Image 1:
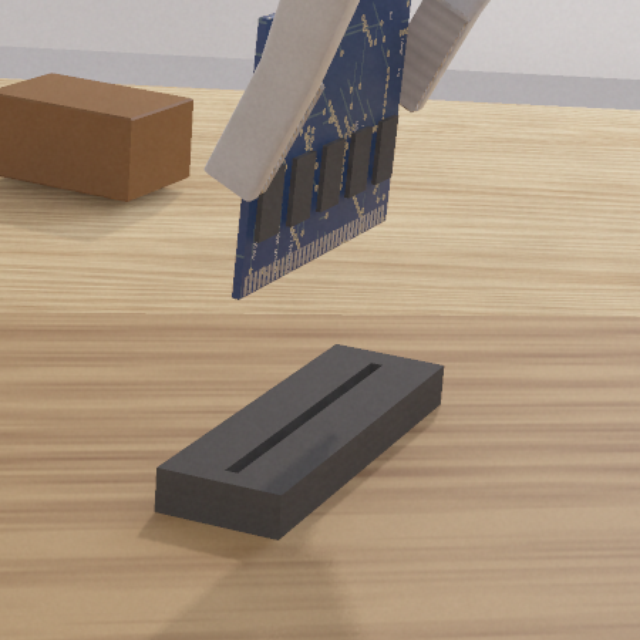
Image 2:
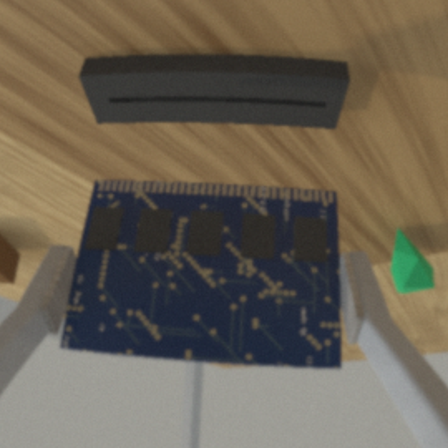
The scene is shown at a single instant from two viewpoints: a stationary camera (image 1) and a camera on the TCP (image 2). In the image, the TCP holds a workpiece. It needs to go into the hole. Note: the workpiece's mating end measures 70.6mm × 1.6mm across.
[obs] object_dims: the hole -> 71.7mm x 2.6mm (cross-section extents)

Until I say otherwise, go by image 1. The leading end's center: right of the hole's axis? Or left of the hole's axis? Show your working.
Leading end at (314, 257), hole at (309, 414)
Gap along the axis ≈ 32.3 mm
Pushed straight in, it lands at (302, 415)
Its miss has a component of 6.3 px left
Scale that way ≈ 5.12 px/mm
Offset = 6.3 / 5.12 = 1.2 mm
So: left
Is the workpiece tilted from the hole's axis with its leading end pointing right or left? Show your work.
Leading end at (314, 257)
30 mm back along its center line: (330, 103)
If it were straight, that would be at (325, 103)
The difference has a component of 5.5 px right
At about 5.35 px/mm, that's 5.5 / 5.35 = 1.0 mm
Its back end leans asin(1.0 / 30) = 2° that way, so its leading end points left
So: left
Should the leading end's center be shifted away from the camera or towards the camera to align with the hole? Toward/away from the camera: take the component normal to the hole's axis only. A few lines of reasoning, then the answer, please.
Image 1: leading end at (314, 257), hole at (309, 414)
Image 2: leading end at (213, 184), hole at (215, 99)
Let g be the gap along the axis, d the offset away from image 1's camera, and s the offset to the right in image 1
s ≈ -1.2 mm
In image 1 it looks 29.9 mm out along the axis: 0.94 g + 0.34 d = 29.9
In image 2 it looks 1.6 mm across the axis (right is positive): -0.88 d - 0.47 s = 1.6
Solving: g = 32.2 mm, d = -1.2 mm
So: away
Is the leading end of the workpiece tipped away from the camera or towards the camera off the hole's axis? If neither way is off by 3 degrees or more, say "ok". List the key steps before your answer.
If it were straight, the workpiece would be seen about 74° from end-on
It's seen about 74° from end-on
Its back end leans 74 - 74 = 0°
So: ok
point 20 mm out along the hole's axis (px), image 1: (316, 317)
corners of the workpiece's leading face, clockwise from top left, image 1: (234, 296), (375, 221), (383, 222), (243, 298)
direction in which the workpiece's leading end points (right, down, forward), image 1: [-0.12, 0.95, 0.30]
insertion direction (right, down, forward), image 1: [-0.09, 0.95, 0.31]
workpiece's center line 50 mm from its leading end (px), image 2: (196, 359)
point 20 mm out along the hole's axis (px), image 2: (211, 148)
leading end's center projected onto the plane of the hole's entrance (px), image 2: (220, 101)
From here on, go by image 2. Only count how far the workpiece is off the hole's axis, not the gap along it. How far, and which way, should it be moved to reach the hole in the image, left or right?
1.6 mm left
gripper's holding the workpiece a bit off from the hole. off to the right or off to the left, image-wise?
to the right
